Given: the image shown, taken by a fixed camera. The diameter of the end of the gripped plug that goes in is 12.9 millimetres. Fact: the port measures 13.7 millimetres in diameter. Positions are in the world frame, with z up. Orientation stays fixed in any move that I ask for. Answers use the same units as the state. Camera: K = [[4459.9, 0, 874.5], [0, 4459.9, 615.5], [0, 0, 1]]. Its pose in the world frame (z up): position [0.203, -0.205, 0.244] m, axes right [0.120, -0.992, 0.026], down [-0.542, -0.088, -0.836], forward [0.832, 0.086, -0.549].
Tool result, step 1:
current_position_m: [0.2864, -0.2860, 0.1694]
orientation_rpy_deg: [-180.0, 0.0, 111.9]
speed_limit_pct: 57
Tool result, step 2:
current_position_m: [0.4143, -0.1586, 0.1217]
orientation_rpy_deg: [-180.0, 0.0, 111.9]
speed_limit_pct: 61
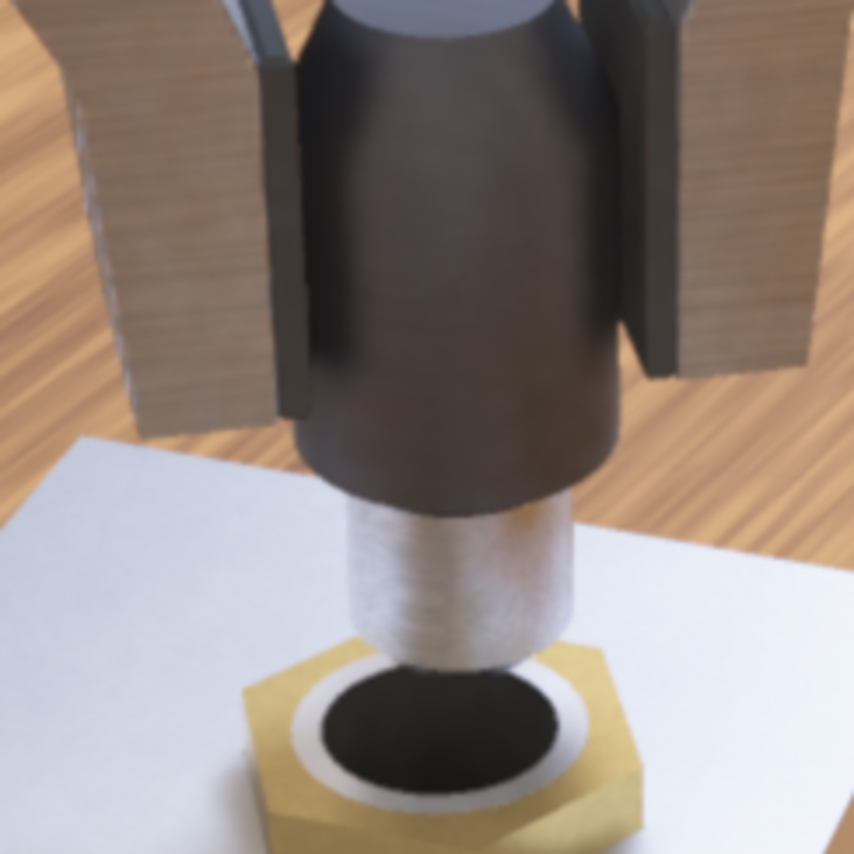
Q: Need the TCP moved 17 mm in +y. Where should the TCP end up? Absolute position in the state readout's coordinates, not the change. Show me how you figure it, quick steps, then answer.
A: Now at [0.4143, -0.1586, 0.1217]
Move by [0.0000, 0.0170, 0.0000]
x: 0.4143 + 0.0000 = 0.4143
y: -0.1586 + 0.0170 = -0.1416
z: 0.1217 + 0.0000 = 0.1217
So: [0.4143, -0.1416, 0.1217]

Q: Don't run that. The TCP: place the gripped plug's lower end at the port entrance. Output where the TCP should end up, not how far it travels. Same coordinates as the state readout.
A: [0.4092, -0.1582, 0.1188]

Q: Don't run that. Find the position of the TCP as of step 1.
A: [0.2864, -0.2860, 0.1694]
